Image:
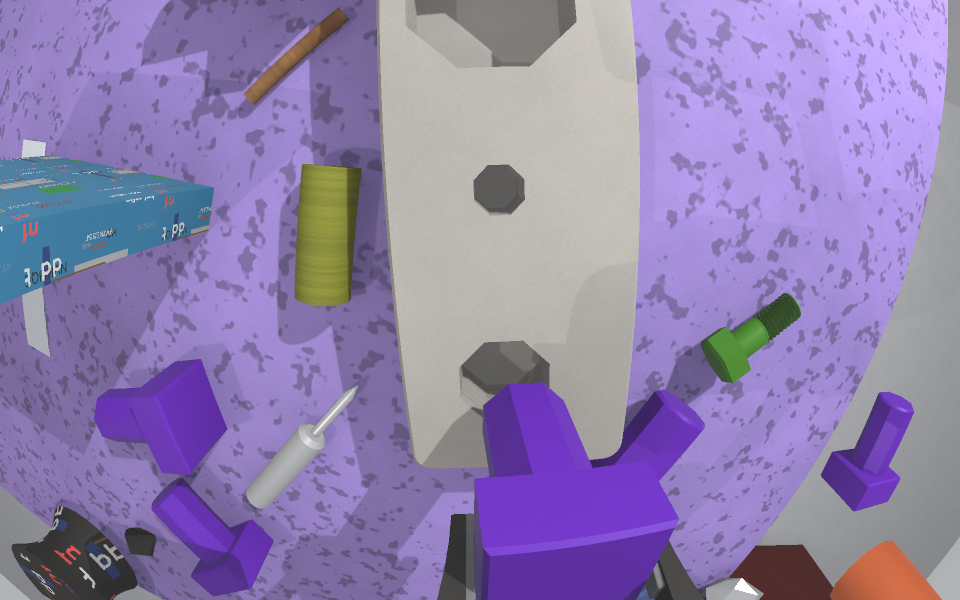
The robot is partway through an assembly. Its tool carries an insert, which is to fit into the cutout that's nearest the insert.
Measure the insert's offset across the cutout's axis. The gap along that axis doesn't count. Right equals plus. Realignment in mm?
-3.6 mm

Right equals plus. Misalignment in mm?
3.6 mm

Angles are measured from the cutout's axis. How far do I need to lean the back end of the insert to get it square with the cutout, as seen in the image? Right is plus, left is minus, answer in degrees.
-4°

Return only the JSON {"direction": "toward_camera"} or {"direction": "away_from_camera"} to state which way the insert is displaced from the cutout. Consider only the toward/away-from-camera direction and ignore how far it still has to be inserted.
{"direction": "away_from_camera"}

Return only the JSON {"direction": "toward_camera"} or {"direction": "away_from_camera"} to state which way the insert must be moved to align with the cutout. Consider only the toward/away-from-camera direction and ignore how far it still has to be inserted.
{"direction": "toward_camera"}

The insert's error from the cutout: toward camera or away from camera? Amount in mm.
Away from camera, 7.1 mm.

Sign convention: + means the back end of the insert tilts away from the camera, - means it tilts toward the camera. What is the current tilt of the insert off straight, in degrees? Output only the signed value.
+7
